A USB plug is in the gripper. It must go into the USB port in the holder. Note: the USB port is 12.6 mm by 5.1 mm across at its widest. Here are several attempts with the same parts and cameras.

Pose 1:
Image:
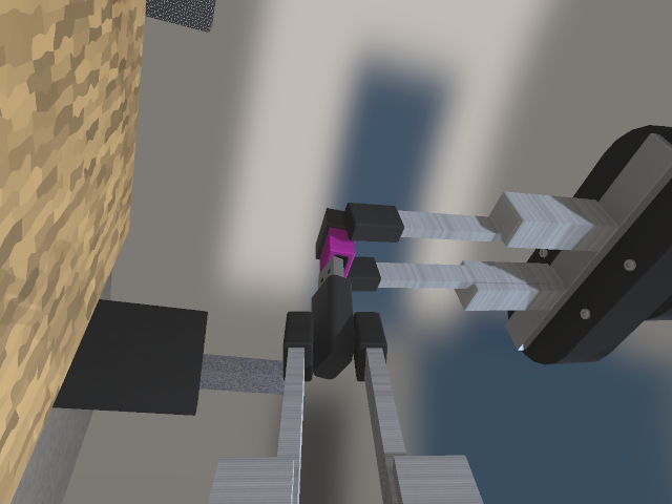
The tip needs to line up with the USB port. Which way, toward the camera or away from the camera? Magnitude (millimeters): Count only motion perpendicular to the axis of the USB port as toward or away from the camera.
2.1 mm away
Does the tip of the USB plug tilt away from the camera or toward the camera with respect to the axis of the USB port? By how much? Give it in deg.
0°
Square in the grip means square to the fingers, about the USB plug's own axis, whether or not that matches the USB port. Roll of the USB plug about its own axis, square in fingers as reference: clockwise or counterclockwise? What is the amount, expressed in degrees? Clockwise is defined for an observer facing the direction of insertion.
27° clockwise

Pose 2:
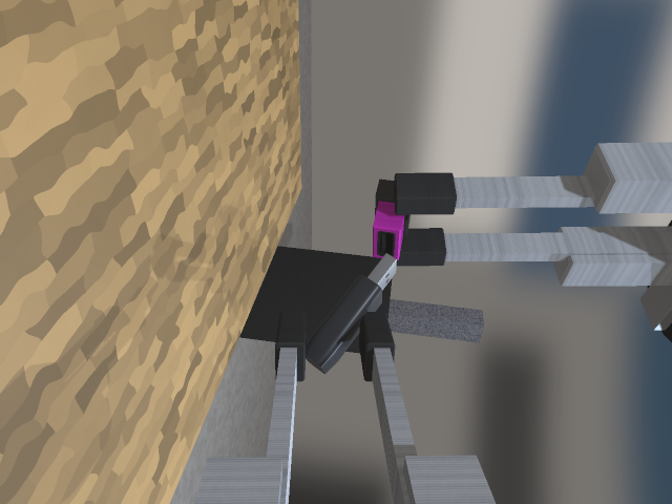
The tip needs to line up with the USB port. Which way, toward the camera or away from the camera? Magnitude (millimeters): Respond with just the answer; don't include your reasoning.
1.0 mm toward
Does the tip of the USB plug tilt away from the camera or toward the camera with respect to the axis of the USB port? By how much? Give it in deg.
17° toward
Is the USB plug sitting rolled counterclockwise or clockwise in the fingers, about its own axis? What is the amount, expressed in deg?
10° counterclockwise

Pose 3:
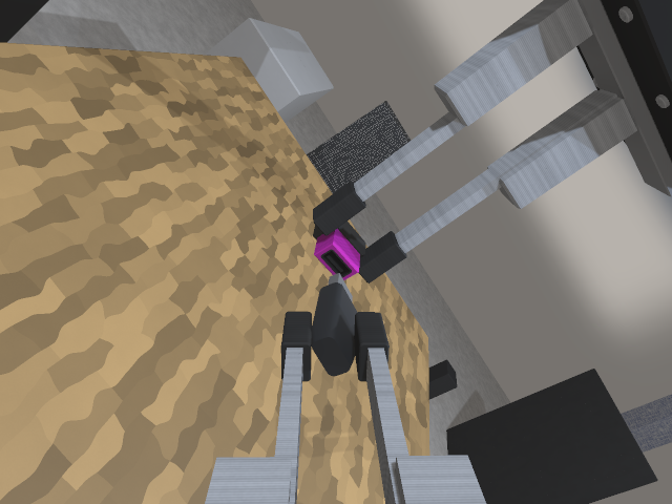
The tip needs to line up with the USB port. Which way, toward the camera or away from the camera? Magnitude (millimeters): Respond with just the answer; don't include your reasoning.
3.3 mm toward
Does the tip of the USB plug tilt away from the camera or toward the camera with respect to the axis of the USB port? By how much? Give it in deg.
9° away
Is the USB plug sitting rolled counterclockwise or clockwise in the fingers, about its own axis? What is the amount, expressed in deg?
28° counterclockwise

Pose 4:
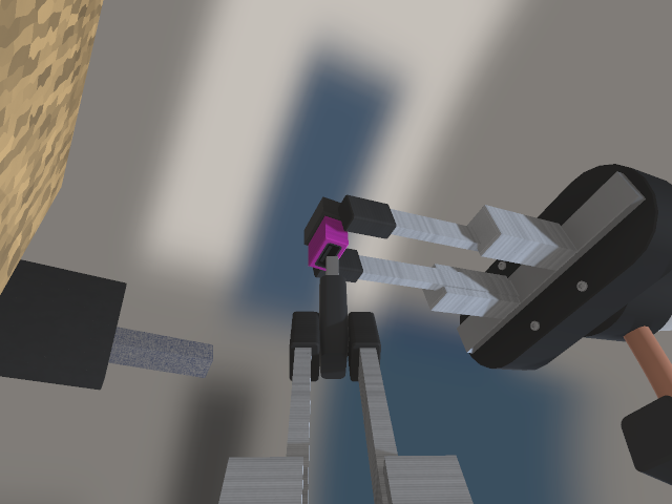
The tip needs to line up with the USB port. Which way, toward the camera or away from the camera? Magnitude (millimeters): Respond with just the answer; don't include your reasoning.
3.2 mm away
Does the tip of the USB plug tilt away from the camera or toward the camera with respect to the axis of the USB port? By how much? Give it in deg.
1° away
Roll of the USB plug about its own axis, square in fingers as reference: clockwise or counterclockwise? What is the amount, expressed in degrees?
0°

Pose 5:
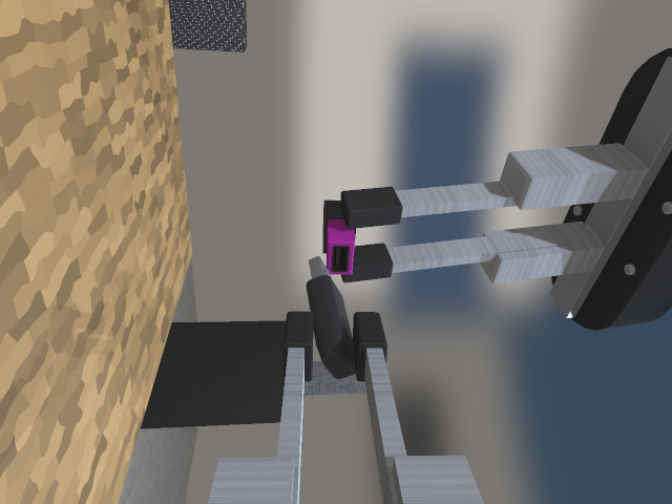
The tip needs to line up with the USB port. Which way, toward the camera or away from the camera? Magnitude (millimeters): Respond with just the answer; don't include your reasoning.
3.2 mm toward
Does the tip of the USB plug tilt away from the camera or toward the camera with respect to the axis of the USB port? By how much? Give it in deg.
1° toward
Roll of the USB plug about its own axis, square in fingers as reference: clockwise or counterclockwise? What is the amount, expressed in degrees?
24° counterclockwise

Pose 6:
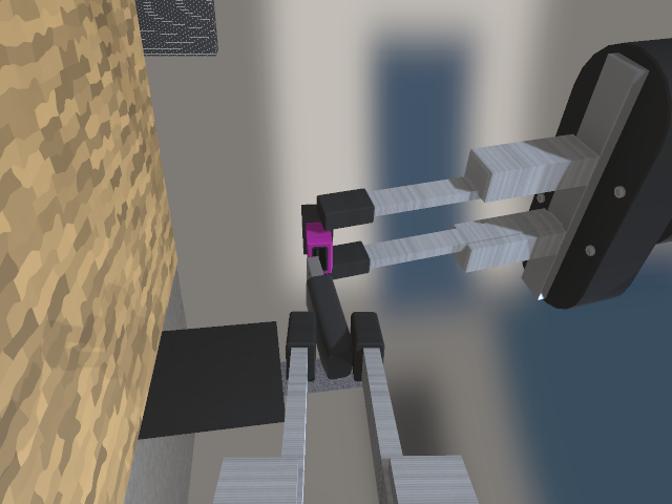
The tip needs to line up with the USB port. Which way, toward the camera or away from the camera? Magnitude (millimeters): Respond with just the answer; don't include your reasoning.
5.9 mm away
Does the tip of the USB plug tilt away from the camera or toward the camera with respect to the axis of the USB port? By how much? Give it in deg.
1° toward
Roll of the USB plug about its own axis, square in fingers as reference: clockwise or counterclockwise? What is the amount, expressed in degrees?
0°

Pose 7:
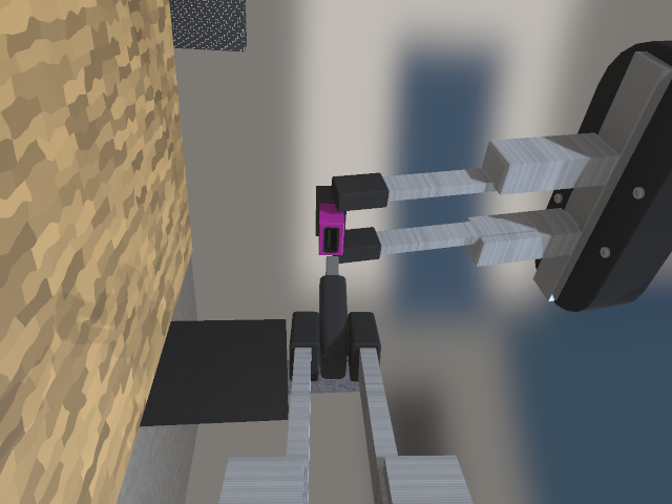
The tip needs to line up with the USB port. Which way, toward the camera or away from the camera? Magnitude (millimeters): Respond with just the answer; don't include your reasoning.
0.0 mm
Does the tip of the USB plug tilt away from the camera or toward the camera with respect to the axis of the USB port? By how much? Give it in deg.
0°
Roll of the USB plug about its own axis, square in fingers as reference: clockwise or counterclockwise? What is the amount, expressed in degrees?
0°

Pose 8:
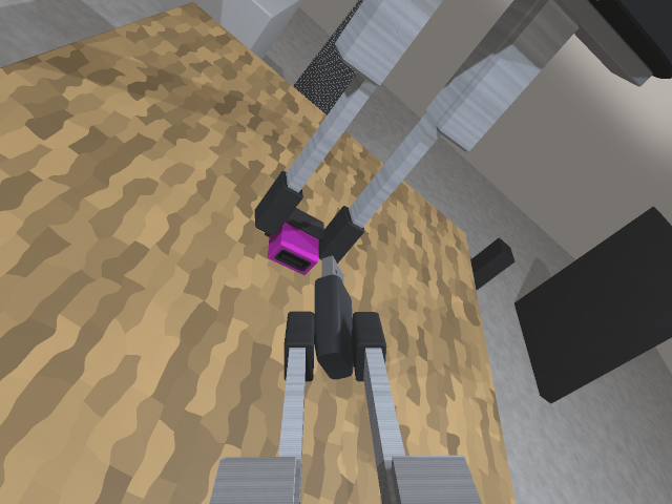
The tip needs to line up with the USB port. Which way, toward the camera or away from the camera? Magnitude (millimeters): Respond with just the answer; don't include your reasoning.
1.2 mm away
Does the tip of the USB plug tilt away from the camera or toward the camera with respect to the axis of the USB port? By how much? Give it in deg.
2° away
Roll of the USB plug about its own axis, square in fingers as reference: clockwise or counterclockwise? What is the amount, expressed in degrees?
23° counterclockwise
